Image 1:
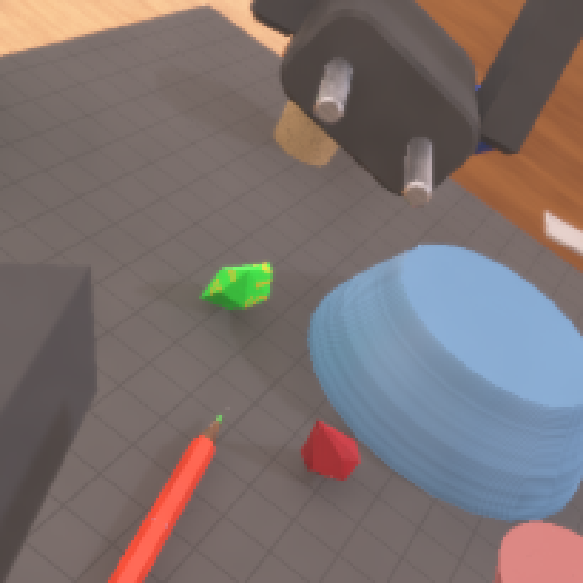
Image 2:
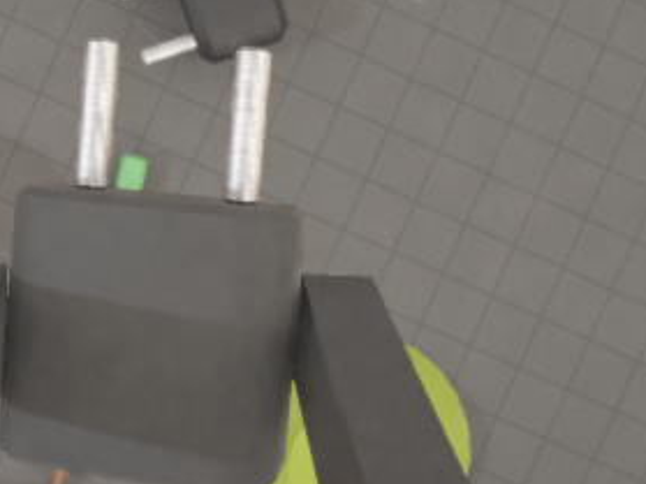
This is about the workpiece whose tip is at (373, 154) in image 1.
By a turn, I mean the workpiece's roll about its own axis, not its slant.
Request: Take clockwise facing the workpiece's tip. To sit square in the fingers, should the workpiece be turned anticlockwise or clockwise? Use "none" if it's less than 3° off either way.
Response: anticlockwise

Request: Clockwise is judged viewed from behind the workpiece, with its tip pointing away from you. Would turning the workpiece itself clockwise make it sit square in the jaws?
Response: yes

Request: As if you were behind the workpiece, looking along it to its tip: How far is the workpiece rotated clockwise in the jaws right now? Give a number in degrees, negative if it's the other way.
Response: -16
